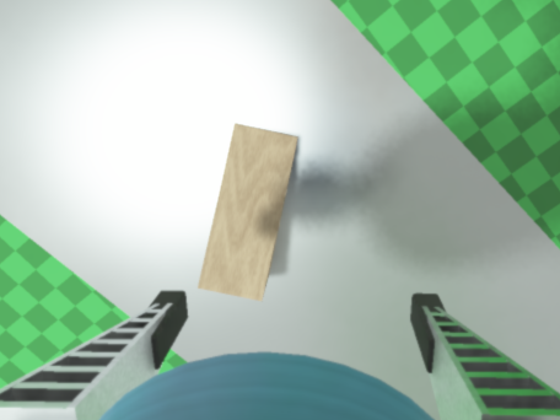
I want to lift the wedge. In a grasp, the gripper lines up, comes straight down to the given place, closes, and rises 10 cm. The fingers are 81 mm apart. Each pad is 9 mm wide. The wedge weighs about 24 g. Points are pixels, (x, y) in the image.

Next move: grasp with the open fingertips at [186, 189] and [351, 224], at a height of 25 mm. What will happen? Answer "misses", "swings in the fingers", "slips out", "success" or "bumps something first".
misses
